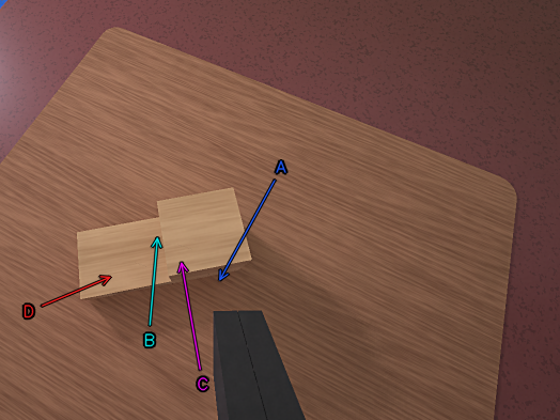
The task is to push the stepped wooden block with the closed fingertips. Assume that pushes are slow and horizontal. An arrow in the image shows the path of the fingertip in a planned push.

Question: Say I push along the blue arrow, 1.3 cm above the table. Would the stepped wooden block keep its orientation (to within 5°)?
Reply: No.

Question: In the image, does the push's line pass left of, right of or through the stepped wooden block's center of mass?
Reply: Right of it

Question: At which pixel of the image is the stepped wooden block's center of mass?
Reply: (177, 244)

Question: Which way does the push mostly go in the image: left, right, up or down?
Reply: down

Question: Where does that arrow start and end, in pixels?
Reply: From (274, 180) to (220, 279)
